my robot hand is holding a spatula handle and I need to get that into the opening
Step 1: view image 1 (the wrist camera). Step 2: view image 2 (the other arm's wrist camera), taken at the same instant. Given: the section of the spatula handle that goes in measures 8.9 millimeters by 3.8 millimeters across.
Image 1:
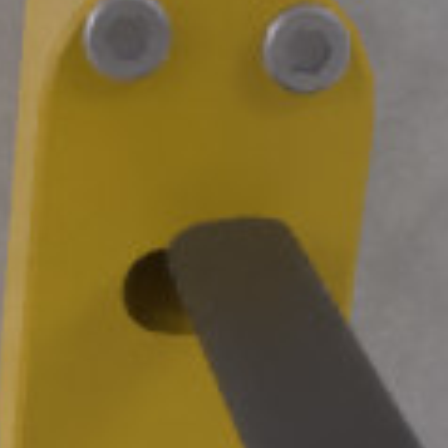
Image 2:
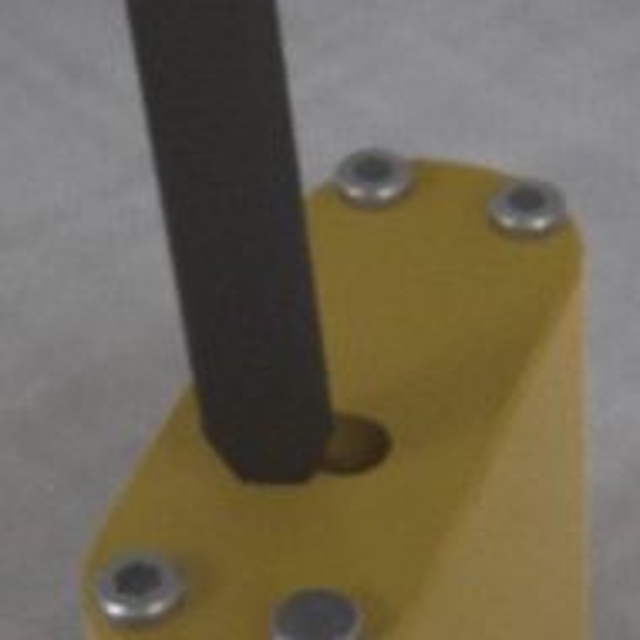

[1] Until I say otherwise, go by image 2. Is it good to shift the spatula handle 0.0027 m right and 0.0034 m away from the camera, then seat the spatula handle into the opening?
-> No. Swing the spatula handle's tail end 3° toward the camera, pivoting on its leading end. Twist it 11° clockwise, as seen from its tail end. Then make that move, and push it straight in.
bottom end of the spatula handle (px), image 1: x=222, y=235
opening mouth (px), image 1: x=201, y=293
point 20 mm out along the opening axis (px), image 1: x=227, y=372
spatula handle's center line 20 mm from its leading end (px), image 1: x=265, y=319
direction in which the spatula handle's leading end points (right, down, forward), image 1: [-0.06, -0.44, 0.89]
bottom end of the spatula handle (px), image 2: x=275, y=473
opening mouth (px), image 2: x=311, y=438
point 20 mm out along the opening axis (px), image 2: x=288, y=208
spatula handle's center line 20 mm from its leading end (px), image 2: x=237, y=234
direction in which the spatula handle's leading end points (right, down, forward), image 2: [-0.01, 0.73, 0.68]
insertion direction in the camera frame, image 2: [-0.05, 0.70, 0.71]
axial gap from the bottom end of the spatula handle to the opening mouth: 0.0003 m
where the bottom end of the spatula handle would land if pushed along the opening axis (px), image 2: x=275, y=476
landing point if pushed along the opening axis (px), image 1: x=222, y=234
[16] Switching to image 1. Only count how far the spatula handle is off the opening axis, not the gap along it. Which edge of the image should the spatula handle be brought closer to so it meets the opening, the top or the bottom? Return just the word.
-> bottom
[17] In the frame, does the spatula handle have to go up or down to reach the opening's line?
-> It has to go down in the frame.
